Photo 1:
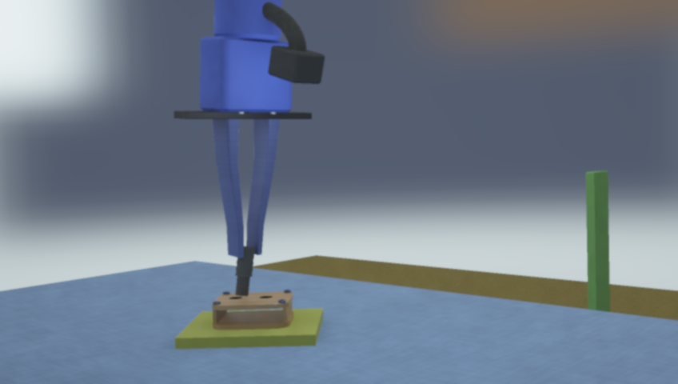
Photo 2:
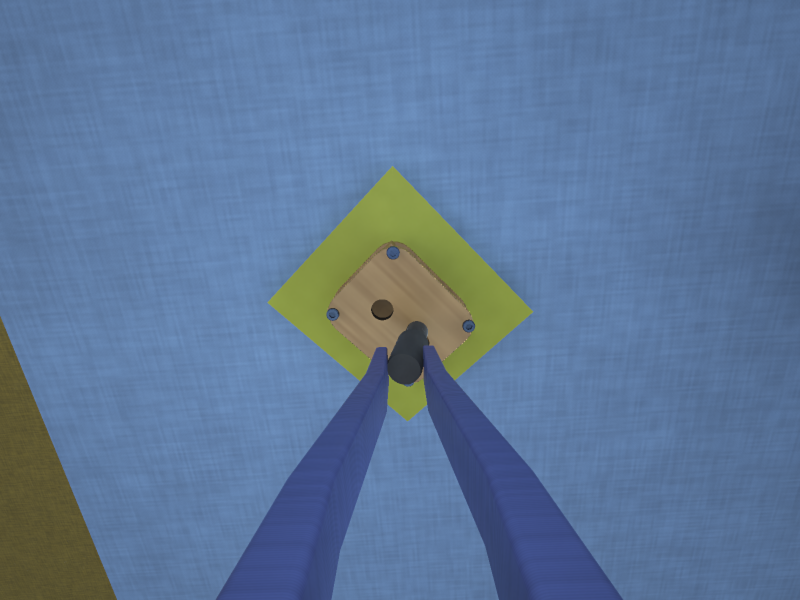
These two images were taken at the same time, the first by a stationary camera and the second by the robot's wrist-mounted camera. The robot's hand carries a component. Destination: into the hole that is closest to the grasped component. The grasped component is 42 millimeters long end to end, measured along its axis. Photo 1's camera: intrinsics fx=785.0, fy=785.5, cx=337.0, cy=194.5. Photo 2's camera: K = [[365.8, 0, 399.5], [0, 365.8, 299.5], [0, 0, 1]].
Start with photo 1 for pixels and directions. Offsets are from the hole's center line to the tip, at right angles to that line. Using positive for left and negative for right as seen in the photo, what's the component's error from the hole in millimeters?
-5.3 mm
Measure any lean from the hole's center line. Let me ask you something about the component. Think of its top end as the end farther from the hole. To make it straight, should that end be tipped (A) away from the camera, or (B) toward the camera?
B
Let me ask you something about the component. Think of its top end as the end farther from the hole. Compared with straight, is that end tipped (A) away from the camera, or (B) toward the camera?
A
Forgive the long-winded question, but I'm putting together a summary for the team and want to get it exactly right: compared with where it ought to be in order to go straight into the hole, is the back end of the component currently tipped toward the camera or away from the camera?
Away
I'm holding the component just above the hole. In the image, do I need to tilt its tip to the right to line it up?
Yes
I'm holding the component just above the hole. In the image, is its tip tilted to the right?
No
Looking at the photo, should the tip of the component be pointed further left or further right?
It should be pointed further right.
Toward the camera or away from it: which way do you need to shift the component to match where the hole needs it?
Away
